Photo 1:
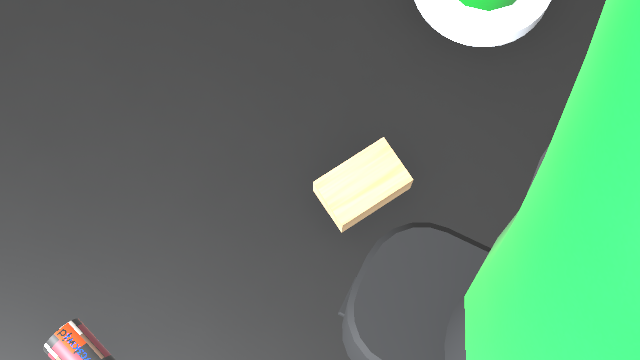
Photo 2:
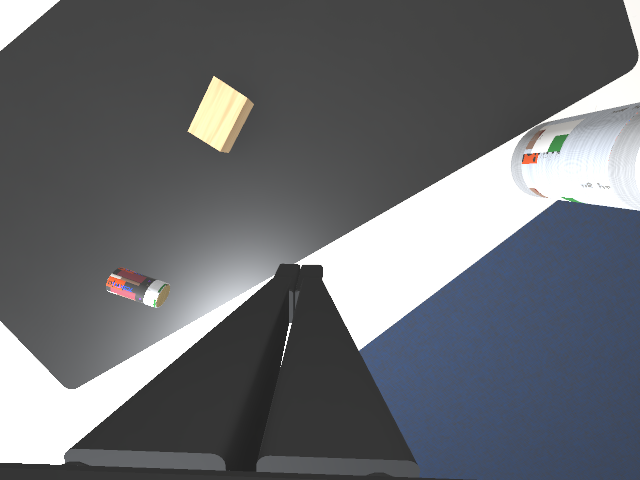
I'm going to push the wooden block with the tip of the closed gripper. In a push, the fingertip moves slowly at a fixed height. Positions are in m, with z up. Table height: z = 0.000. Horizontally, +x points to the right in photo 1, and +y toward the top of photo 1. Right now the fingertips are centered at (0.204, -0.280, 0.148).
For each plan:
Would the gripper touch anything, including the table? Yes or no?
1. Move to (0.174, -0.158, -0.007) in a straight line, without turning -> Yes
